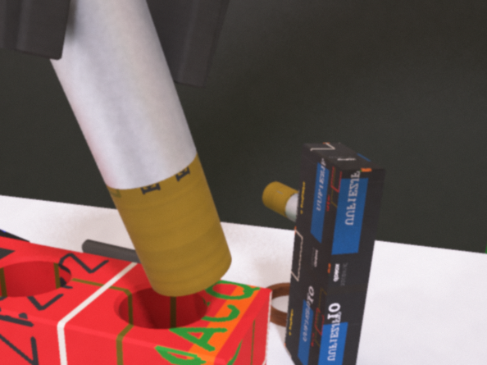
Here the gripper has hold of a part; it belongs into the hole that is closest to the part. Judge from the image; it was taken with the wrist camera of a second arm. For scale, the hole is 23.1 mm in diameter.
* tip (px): (191, 270)
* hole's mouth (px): (163, 303)
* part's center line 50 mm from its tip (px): (114, 73)
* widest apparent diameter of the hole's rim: 89 px
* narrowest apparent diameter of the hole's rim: 44 px
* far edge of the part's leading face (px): (189, 248)
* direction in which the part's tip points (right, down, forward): [0.23, 0.81, 0.53]
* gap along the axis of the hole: 12 mm
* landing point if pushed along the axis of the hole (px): (191, 312)
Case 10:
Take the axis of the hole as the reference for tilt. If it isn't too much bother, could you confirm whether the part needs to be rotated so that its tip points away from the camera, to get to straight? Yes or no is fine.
No
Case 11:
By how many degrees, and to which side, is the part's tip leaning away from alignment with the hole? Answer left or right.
19 degrees, right
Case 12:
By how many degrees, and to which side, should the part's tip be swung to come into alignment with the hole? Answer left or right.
19 degrees, left
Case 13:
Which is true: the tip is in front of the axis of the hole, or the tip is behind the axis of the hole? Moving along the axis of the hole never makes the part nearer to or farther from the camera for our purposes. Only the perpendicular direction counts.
in front
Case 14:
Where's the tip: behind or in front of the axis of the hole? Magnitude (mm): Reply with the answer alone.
in front, 5 mm
